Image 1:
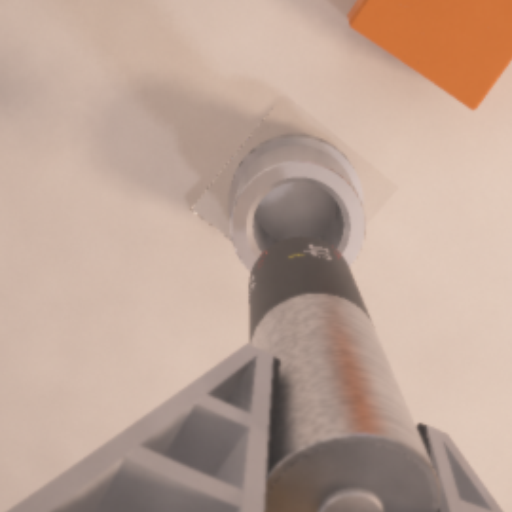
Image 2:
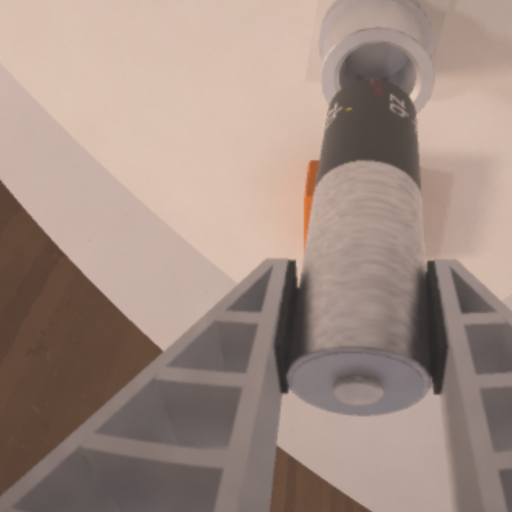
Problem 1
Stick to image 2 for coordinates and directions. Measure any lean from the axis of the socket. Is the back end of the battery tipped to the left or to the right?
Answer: left
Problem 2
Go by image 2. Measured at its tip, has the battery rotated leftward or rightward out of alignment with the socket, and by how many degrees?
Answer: Rightward, 2°
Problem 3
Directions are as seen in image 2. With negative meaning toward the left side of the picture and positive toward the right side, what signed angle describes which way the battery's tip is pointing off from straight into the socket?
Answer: +2°
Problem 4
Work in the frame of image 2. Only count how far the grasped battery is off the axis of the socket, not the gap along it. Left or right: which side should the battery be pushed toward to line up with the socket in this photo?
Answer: right
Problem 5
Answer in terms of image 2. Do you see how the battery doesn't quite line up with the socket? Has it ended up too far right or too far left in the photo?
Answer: It's ended up too far left.
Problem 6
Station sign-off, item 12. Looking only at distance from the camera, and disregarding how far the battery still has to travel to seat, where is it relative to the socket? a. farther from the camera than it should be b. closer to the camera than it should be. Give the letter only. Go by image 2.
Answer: b
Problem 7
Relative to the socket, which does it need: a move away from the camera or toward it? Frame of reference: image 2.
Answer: away
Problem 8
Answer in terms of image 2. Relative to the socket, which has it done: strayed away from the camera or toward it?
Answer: toward
